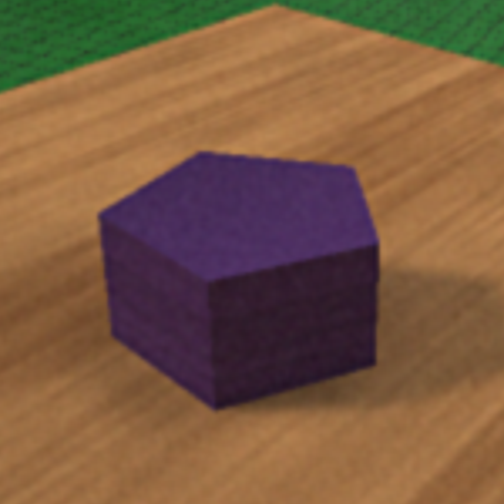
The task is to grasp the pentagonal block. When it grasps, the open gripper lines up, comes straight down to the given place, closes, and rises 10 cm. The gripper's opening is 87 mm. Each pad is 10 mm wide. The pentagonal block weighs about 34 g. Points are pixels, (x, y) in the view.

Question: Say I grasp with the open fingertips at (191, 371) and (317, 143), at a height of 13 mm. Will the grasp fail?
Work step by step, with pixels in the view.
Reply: Way in: clear.
The fingers overlap it by 12 mm from their tips.
Width at the pads: 45 mm
Once gripped, the pads press on it head-on.
Weight: about 34 g
Center of mass: (251, 269), 2 mm horizontally from the middle of where it's gripped
The pads can hold that.
Answer: No.
